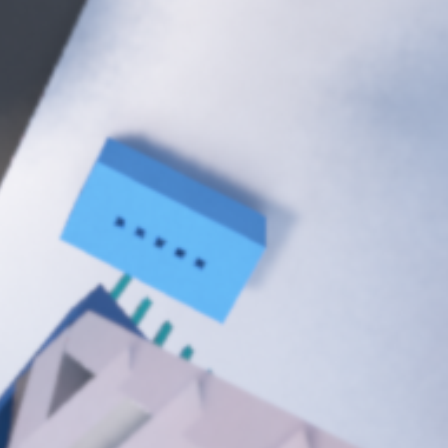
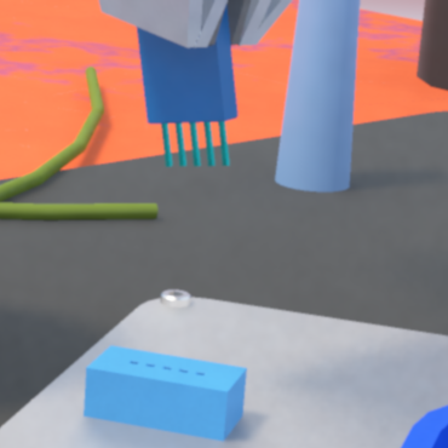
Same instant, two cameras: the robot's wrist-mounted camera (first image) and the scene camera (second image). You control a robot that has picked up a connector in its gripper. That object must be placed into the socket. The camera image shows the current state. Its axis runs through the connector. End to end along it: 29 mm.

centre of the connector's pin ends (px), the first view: [167, 325]
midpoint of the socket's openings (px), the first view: [160, 243]
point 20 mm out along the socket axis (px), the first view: [138, 347]
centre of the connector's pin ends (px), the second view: [197, 166]
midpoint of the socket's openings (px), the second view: [167, 367]
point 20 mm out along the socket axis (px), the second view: [176, 235]
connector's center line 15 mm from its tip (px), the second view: [186, 63]
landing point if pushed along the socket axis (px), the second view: [183, 349]
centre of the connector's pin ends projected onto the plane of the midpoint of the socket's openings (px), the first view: [192, 179]
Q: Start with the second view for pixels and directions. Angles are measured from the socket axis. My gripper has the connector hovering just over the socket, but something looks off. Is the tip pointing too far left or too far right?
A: Too far right.
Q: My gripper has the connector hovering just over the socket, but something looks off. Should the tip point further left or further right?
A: Further left.
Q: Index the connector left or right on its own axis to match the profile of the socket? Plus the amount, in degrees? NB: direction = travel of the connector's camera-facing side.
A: right, 19°
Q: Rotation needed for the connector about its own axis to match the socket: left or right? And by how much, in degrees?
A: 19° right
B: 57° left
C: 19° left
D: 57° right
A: A
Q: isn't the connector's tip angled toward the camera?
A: yes
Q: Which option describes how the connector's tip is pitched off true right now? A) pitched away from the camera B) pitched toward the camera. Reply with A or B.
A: B
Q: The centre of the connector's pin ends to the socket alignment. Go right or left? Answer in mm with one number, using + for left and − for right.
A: 2.2
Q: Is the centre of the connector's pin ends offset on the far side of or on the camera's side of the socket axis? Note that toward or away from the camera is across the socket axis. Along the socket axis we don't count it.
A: far side
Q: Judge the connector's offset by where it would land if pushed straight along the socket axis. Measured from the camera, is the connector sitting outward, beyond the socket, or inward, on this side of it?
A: Outward
